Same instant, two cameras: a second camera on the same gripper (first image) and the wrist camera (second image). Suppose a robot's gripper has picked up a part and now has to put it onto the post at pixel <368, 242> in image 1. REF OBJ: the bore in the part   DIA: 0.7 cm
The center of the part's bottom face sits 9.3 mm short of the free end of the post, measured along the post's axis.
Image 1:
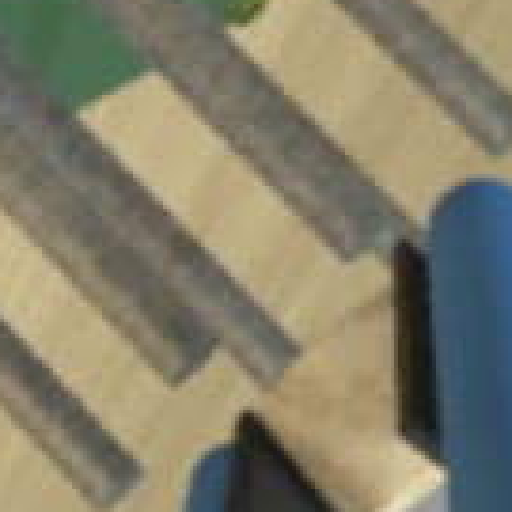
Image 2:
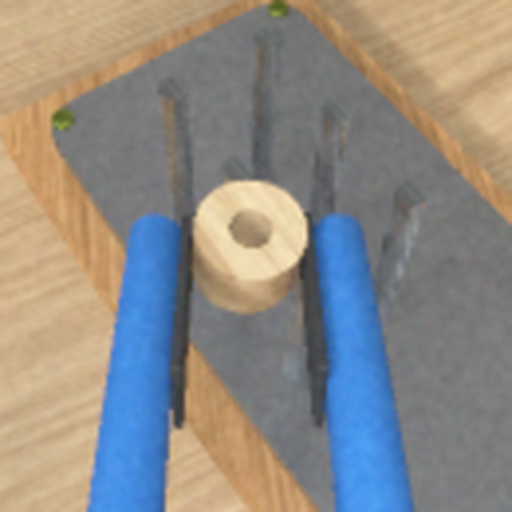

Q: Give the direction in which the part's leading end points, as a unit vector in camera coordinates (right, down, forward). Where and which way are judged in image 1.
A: [-0.63, -0.77, 0.15]
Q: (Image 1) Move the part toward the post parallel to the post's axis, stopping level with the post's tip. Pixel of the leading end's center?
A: (263, 262)
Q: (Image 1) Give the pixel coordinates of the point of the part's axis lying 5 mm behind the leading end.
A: (380, 390)
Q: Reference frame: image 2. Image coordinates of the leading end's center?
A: (243, 265)
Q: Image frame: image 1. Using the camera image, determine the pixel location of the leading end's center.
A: (341, 343)
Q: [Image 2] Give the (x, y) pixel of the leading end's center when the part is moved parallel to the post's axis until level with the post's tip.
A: (243, 289)
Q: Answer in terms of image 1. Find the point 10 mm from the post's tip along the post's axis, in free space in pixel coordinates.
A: (441, 316)
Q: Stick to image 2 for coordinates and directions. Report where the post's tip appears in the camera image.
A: (238, 167)
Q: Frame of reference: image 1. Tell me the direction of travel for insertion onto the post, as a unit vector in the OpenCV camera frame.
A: [-0.69, -0.71, 0.16]
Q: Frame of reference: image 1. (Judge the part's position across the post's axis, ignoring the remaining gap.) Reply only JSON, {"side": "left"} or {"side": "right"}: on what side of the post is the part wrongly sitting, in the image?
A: {"side": "left"}
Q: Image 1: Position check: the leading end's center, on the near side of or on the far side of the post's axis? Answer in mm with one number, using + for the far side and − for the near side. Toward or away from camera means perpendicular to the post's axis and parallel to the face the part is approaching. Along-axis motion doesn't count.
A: -24.8
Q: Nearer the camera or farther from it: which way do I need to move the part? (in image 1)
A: Farther from it.
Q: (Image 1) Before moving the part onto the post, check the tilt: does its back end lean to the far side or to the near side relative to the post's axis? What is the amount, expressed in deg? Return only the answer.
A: 1 deg to the far side
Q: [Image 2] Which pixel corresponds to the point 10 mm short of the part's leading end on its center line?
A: (249, 238)
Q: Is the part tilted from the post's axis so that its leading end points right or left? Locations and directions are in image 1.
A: right
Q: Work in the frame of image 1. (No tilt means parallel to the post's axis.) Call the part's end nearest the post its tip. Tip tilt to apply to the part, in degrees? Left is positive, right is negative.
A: +5°
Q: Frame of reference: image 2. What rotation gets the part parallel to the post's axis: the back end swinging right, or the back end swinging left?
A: left
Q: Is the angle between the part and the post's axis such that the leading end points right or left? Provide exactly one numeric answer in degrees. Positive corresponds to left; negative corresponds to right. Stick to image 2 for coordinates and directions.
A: 5
